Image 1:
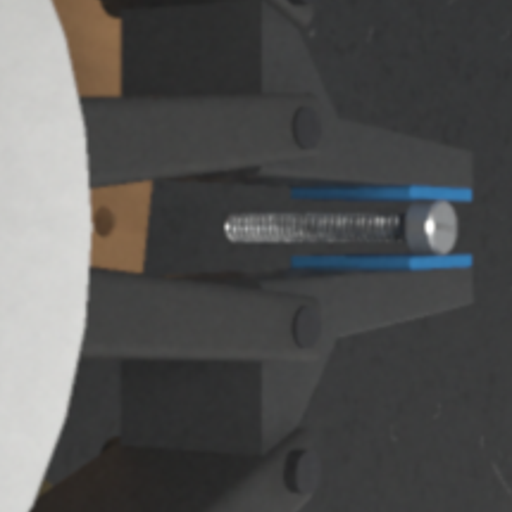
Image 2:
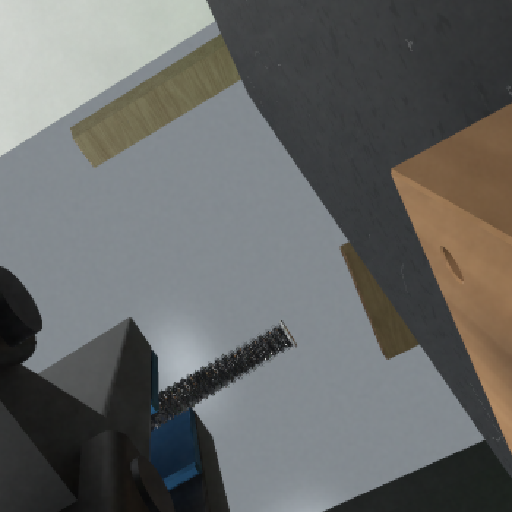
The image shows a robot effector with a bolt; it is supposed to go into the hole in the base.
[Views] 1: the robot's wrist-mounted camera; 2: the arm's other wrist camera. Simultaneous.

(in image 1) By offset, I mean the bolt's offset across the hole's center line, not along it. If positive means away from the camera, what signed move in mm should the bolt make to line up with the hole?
-3.5 mm

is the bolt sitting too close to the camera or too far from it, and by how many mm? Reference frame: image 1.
too far from the camera, 3.5 mm

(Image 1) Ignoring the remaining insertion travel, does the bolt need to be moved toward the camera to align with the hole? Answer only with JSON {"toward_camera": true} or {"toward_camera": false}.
{"toward_camera": true}

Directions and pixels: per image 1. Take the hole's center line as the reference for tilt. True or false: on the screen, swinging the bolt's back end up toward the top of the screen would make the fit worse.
True

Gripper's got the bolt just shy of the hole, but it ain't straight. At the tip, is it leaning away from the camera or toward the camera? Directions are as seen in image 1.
Away

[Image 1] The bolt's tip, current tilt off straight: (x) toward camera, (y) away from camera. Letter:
y
